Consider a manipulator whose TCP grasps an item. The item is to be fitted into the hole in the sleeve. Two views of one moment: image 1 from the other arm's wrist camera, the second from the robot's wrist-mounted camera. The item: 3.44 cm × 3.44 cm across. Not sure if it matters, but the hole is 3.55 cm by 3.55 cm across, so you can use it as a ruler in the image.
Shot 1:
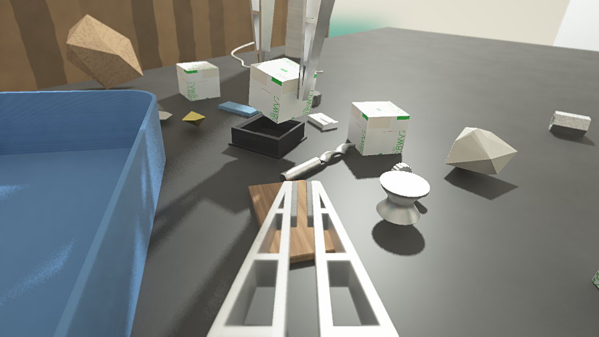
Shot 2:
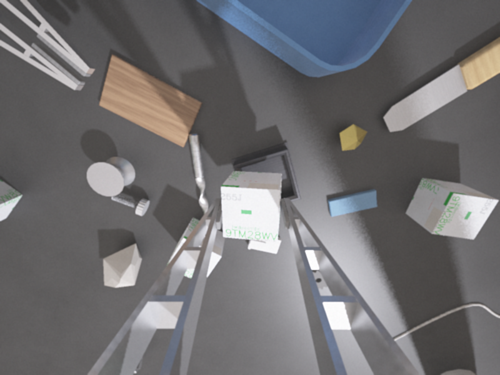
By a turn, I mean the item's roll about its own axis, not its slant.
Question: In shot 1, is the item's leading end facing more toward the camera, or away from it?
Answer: Away
